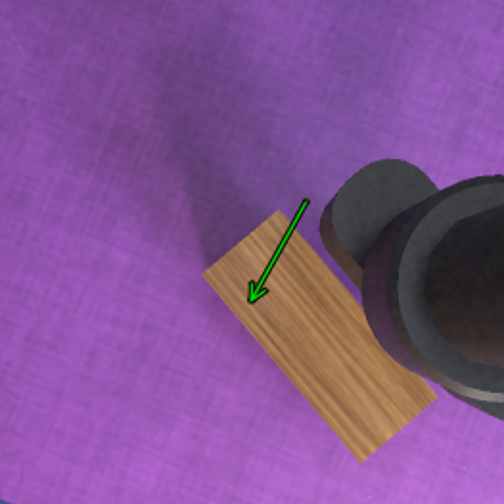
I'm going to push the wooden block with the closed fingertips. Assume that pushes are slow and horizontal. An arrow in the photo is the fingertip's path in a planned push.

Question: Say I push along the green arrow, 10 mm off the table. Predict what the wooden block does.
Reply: It slides, and turns counterclockwise by about 35° (seen from above).
